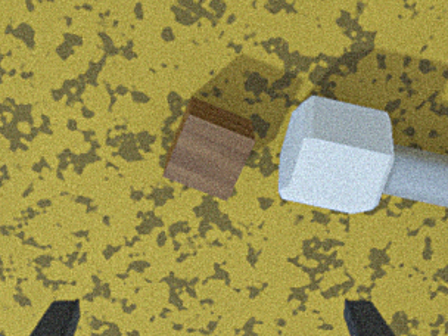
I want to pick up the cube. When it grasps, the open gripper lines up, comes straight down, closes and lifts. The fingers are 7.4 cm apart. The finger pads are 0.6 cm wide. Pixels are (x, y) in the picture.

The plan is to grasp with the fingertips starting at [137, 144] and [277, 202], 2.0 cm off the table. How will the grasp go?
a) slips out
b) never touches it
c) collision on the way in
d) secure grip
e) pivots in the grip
d
